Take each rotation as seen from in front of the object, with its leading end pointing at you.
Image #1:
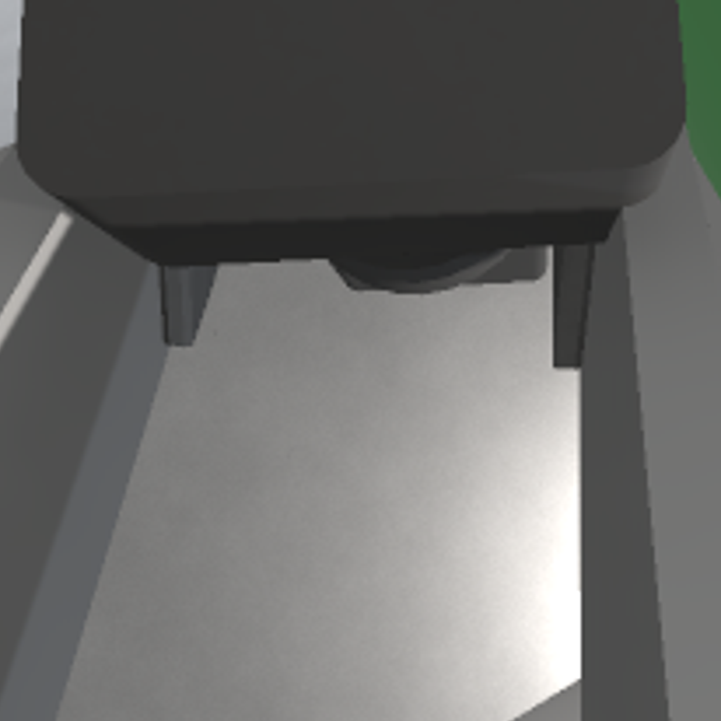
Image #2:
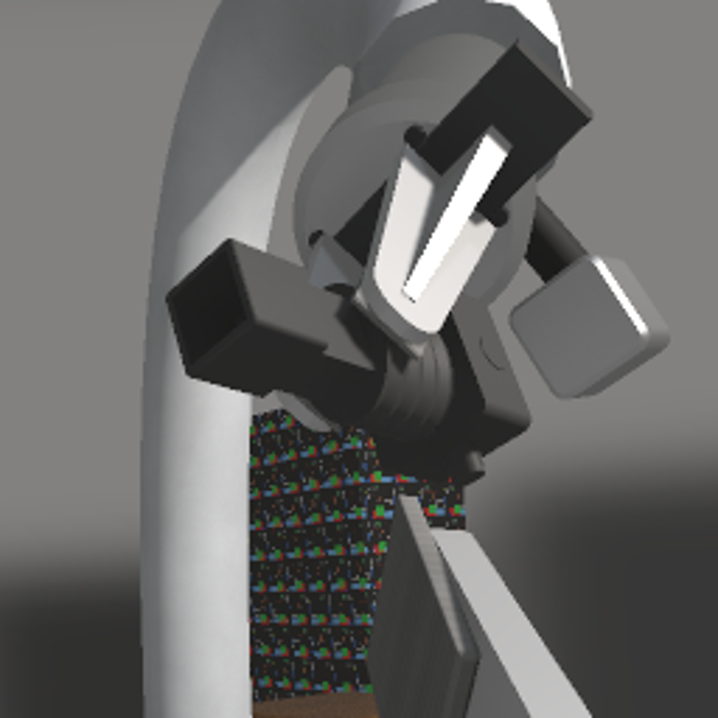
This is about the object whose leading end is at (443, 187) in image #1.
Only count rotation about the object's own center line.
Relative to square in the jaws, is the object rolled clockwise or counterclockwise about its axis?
Clockwise

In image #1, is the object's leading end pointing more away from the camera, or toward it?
Away
